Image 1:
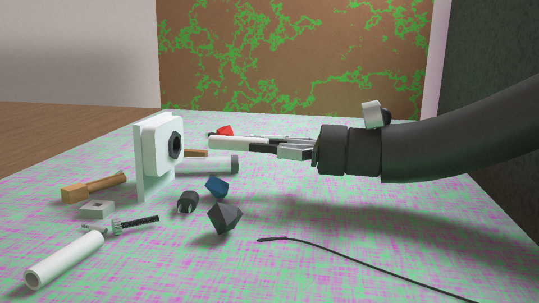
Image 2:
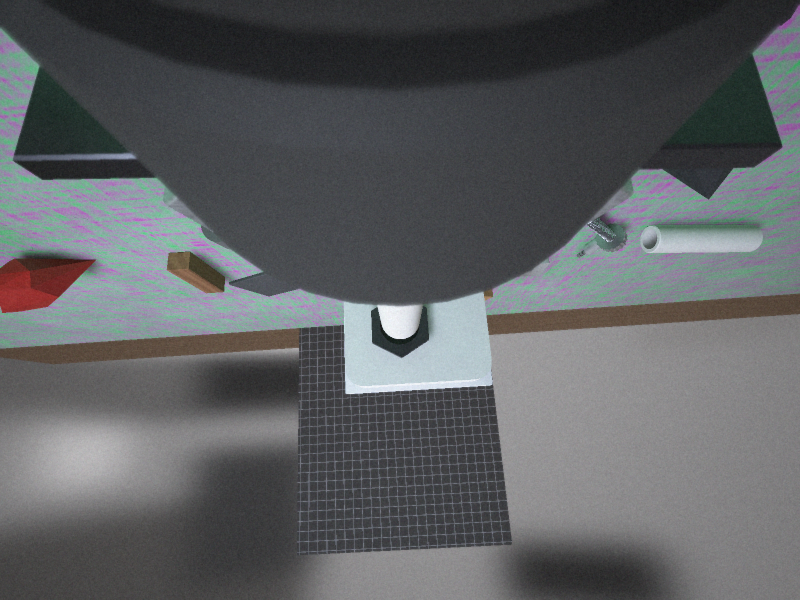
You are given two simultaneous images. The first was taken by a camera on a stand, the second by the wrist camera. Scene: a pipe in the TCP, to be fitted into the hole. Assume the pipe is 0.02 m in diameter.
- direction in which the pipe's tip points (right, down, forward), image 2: [0.00, 0.27, 0.96]
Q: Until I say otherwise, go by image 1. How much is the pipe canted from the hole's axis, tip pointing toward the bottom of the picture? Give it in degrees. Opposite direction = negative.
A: -0.1
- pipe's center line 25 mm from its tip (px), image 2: (400, 307)
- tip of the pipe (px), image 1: (210, 141)
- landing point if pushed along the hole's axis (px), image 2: (401, 338)
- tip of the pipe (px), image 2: (400, 320)
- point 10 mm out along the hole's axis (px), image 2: (399, 321)
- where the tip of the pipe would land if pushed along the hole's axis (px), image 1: (176, 139)
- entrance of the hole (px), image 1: (176, 145)
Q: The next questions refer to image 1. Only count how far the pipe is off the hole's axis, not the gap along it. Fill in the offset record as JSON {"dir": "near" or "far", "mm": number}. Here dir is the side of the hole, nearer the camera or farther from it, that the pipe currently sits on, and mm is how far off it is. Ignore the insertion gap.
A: {"dir": "near", "mm": 2.7}
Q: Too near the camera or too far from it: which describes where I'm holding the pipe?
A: Too near the camera.
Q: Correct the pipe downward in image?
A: Yes
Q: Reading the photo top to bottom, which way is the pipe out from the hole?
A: Toward the top
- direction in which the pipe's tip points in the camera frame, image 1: [-0.98, -0.07, 0.18]
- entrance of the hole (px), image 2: (399, 324)
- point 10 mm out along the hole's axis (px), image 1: (183, 145)
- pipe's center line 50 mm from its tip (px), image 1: (245, 144)
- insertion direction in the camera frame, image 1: [-0.98, -0.07, 0.17]
